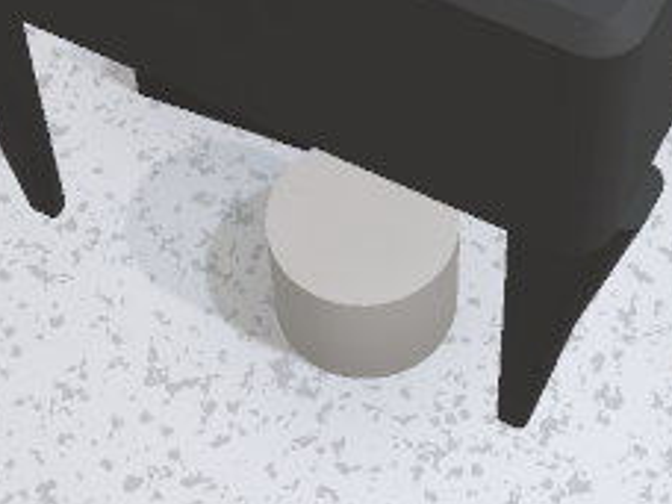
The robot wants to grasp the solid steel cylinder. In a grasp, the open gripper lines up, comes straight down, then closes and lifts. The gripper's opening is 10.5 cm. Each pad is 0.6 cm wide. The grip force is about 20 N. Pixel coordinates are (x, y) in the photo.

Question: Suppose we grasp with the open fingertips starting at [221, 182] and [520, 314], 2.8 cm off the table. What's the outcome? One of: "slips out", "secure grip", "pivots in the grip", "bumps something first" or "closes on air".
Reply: secure grip
